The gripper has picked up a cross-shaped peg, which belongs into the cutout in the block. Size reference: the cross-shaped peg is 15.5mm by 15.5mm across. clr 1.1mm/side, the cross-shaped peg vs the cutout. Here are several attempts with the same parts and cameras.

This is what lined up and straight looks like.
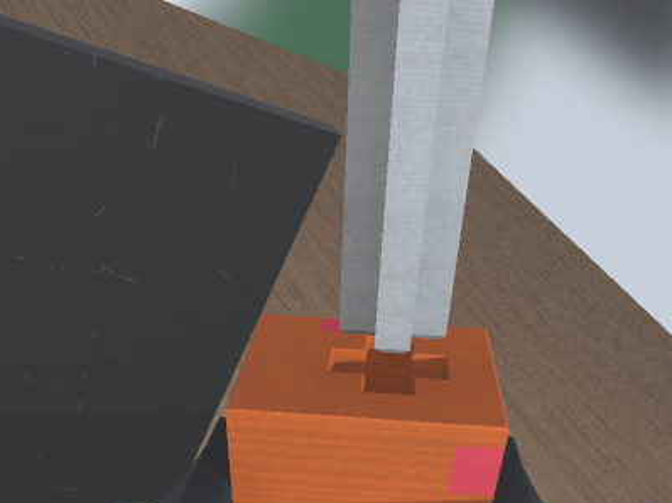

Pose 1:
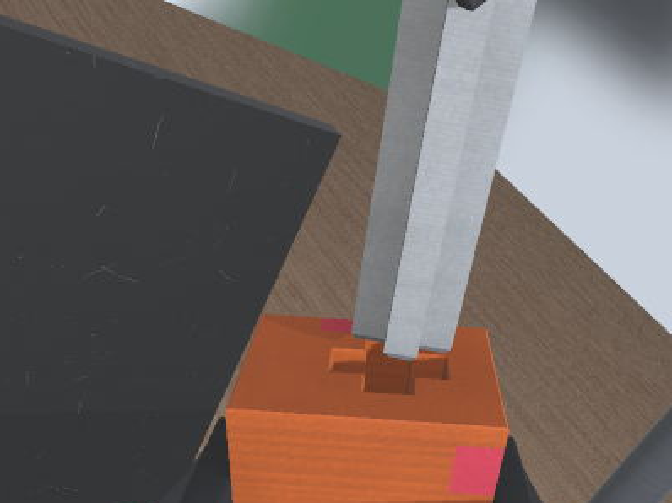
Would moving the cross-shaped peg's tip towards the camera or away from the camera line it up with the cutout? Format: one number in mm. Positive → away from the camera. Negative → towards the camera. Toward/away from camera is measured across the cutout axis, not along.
-4.3

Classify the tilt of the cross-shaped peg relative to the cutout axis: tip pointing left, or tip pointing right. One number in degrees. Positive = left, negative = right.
5

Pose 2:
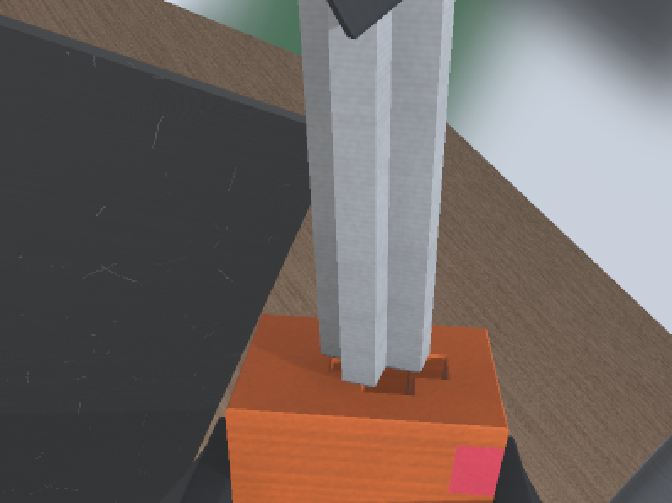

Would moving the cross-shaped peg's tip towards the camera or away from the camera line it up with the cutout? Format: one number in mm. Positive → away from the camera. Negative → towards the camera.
1.6

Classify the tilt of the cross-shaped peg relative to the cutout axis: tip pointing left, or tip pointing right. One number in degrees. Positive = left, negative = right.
-3

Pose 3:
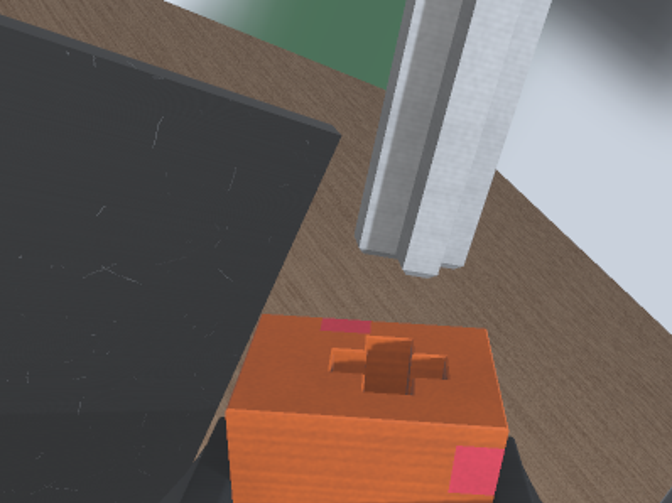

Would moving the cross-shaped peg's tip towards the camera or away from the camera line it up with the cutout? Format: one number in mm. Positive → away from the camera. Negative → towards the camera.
-3.6

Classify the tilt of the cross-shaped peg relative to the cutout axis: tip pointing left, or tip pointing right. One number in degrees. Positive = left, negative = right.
10

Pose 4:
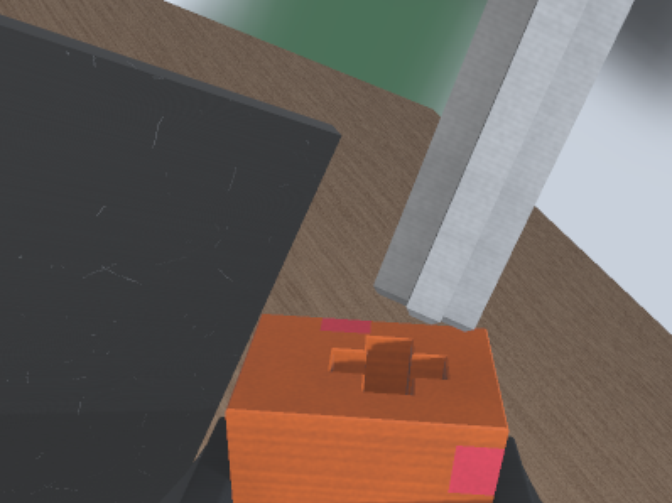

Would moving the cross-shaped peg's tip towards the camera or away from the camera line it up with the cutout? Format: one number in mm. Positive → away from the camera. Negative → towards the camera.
0.6

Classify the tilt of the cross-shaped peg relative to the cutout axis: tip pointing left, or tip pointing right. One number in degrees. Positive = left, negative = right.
18

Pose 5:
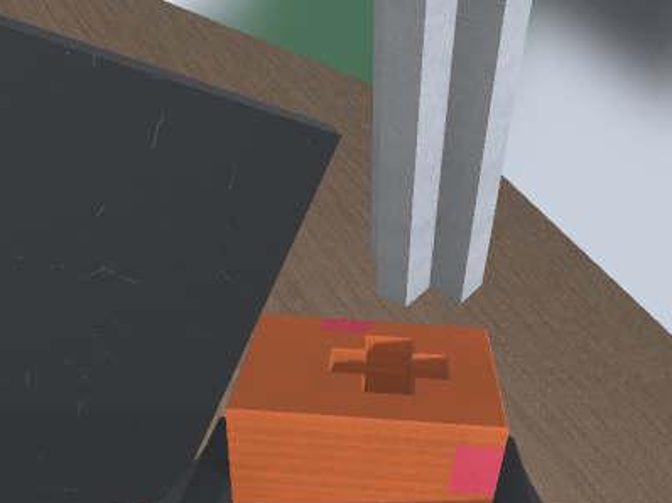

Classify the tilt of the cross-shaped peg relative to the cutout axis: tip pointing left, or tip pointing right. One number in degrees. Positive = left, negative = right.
-2

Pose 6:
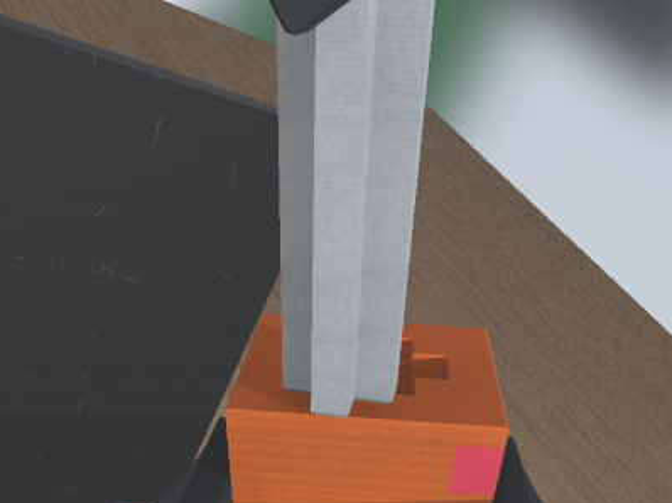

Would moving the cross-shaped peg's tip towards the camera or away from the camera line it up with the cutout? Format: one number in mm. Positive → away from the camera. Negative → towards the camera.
10.4

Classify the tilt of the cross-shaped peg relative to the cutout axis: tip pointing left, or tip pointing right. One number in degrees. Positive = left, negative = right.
0

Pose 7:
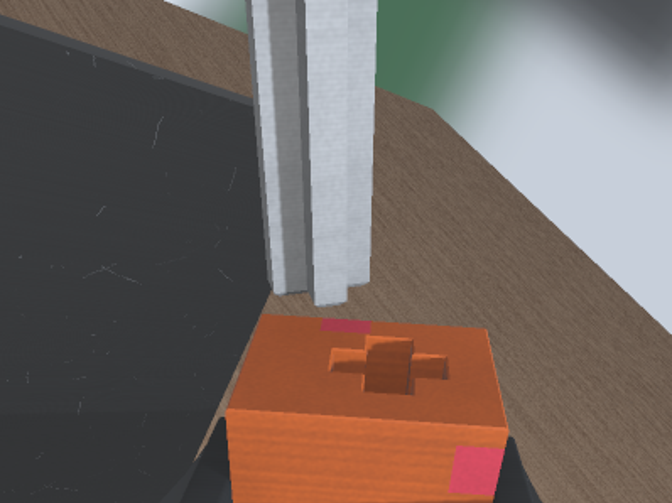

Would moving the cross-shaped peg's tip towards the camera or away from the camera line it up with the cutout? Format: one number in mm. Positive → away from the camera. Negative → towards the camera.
-12.0

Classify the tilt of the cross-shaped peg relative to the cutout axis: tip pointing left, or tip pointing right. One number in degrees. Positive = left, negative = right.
-2
